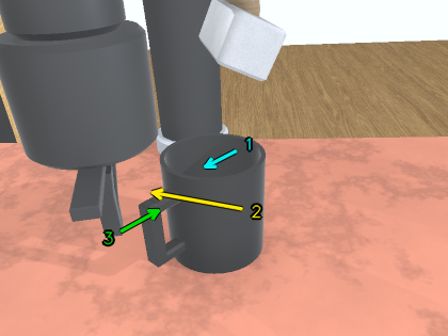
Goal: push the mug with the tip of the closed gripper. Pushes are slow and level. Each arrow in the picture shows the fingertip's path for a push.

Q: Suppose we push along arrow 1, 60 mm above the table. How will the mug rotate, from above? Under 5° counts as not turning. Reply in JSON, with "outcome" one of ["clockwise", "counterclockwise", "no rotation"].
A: {"outcome": "counterclockwise"}

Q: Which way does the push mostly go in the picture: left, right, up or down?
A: left

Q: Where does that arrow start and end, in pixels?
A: From [235, 151] to [205, 166]
